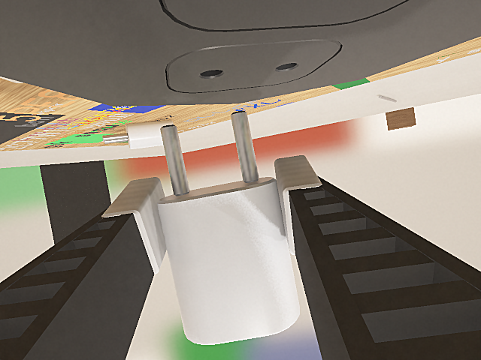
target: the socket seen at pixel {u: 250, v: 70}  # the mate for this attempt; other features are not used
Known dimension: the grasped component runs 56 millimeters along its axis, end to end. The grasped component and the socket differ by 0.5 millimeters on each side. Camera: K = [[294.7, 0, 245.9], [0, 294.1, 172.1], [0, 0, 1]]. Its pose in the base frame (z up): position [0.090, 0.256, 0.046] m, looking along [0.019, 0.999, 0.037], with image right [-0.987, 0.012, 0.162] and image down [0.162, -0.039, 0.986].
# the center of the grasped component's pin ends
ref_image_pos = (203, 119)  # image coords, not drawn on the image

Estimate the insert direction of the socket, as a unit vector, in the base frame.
[0.00, 0.00, -1.00]

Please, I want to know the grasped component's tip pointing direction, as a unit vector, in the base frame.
[0.03, -0.03, -1.00]

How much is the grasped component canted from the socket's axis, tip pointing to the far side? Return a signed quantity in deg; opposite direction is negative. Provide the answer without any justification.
-1

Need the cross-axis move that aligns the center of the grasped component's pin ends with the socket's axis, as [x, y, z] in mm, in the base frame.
[-14.1, -5.8, 0.0]

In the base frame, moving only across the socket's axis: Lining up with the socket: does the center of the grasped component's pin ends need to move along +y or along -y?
-y

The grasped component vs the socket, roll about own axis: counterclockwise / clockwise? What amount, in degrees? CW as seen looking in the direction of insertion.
counterclockwise, 16 deg

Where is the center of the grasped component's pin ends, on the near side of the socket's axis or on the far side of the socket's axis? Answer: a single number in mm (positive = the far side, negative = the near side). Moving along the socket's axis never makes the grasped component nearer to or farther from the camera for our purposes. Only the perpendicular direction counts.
6.5

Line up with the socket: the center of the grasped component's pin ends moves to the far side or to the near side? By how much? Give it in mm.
near side, 6.5 mm

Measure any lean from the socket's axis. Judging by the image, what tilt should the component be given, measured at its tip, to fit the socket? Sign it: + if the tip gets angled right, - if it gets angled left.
2°

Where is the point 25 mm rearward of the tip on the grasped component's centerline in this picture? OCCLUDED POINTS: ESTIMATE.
(221, 210)

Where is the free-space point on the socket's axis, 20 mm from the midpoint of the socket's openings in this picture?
(263, 152)

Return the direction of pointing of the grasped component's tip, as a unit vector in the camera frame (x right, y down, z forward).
[-0.19, -0.98, -0.06]

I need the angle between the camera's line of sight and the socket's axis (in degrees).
73 deg

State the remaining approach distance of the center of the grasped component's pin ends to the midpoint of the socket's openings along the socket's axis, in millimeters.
8.6 mm
